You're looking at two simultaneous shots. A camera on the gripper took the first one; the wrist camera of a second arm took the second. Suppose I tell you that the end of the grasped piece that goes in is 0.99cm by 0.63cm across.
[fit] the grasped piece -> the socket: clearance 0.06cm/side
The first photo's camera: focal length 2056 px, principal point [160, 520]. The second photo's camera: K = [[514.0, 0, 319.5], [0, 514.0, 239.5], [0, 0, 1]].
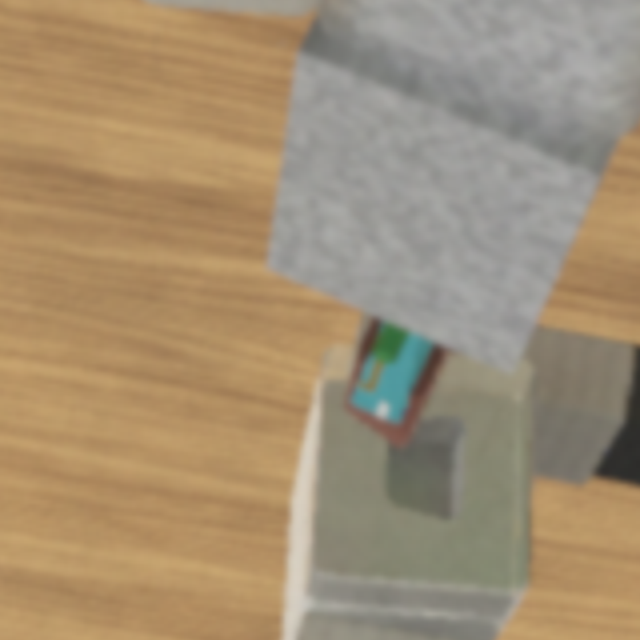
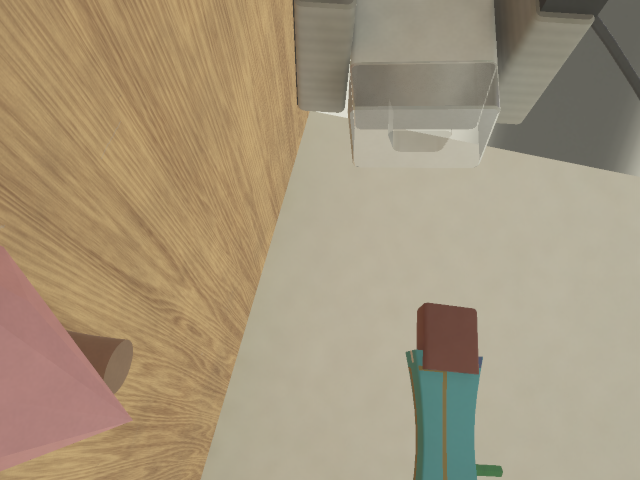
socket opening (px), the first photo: [425, 465]
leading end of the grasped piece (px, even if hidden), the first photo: [393, 387]
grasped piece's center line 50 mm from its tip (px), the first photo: [493, 63]
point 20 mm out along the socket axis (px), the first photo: [455, 385]
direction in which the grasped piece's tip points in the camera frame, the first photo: [-0.02, 0.34, 0.94]
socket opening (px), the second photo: [418, 141]
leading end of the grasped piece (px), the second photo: [443, 308]
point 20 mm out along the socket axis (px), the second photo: [418, 245]
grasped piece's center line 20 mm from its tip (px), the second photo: [444, 430]
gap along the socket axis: 29 mm
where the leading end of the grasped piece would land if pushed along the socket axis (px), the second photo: [441, 158]
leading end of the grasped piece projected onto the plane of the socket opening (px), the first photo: [356, 505]
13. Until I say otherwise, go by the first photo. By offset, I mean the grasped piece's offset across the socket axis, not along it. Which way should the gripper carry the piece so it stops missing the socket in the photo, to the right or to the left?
It should carry it to the right.
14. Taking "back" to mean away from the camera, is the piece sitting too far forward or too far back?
too far forward
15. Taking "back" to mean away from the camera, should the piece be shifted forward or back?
back
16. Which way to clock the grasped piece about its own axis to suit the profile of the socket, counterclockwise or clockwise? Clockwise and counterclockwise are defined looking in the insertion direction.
counterclockwise
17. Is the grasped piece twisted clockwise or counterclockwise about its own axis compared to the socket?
clockwise
